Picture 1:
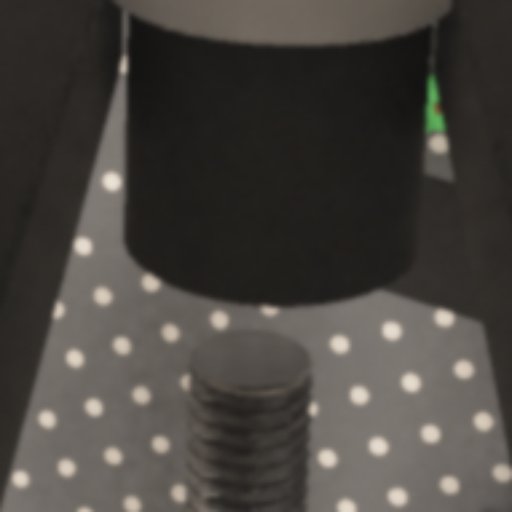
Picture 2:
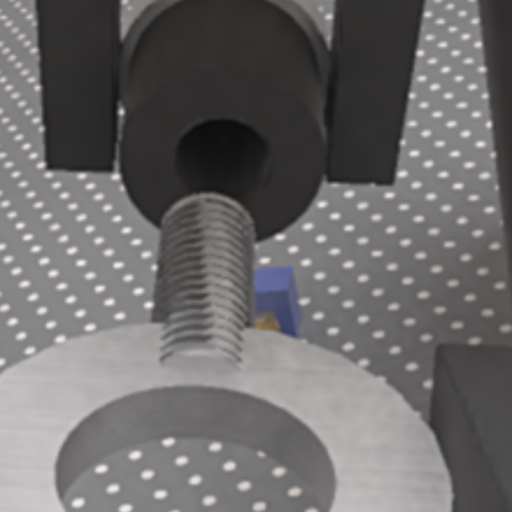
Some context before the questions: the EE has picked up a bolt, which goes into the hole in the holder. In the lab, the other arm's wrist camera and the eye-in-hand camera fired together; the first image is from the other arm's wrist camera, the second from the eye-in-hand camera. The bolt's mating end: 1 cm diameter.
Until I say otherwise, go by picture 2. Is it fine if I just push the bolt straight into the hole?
Not yet. Move the bolt 0.001 m right and 0.002 m towards the camera. Then guide it straight in.
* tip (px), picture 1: [251, 357]
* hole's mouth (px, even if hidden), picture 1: [271, 242]
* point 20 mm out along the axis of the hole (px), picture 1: [263, 479]
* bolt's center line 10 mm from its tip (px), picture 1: [247, 471]
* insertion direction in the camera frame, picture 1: [0.03, -0.97, -0.23]
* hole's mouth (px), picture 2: [221, 162]
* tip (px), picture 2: [207, 231]
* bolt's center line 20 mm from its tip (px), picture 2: [201, 348]
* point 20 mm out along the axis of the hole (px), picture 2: [219, 265]
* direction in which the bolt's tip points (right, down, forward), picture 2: [0.04, -0.57, 0.82]
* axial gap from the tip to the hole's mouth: 0.011 m
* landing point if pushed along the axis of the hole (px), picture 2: [209, 179]
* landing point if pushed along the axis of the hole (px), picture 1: [256, 230]
